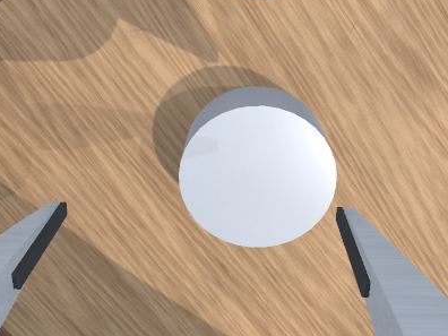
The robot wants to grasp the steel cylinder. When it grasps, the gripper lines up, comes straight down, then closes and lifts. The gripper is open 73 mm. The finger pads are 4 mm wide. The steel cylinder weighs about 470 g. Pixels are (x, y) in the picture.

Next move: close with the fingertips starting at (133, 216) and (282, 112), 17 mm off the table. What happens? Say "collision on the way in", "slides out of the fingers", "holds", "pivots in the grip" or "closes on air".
collision on the way in
